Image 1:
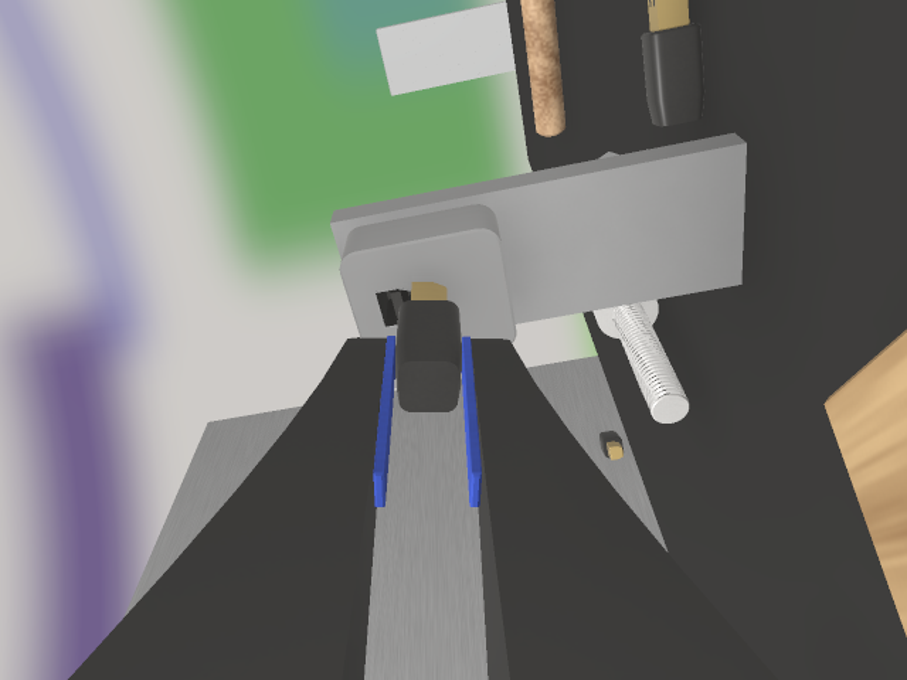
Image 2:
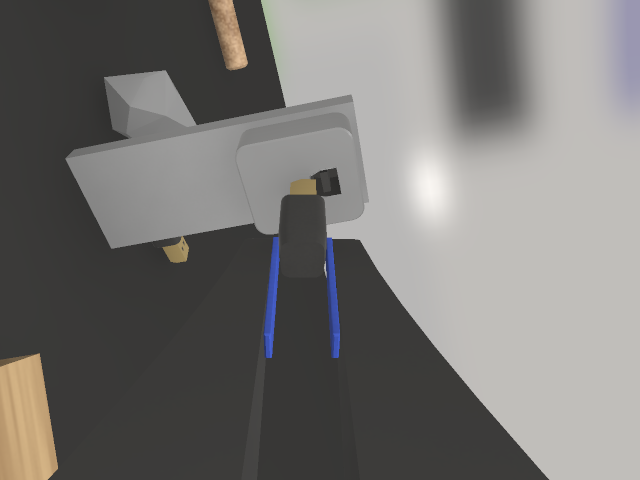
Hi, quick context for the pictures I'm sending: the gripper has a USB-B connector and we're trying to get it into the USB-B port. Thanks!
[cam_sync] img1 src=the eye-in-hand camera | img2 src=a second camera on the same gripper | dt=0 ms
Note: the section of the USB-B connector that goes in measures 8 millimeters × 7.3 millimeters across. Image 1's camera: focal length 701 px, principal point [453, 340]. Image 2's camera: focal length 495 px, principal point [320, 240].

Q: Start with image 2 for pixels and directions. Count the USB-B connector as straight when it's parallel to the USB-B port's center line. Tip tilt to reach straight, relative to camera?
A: 2° away from the camera.
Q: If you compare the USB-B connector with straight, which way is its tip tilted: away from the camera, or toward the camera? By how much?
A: Toward the camera, 2 degrees
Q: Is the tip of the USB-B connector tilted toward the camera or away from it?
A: toward
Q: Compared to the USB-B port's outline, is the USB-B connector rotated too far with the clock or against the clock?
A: with
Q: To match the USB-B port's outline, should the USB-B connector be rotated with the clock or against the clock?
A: against
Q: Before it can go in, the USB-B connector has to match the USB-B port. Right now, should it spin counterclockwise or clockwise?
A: counterclockwise
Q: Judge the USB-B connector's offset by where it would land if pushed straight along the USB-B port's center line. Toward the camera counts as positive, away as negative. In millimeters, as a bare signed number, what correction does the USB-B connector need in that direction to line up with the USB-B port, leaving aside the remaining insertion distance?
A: 2.0
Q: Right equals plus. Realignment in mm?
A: 6.7 mm
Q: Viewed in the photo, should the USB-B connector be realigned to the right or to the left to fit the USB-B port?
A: Right
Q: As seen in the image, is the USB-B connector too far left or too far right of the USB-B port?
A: Too far left
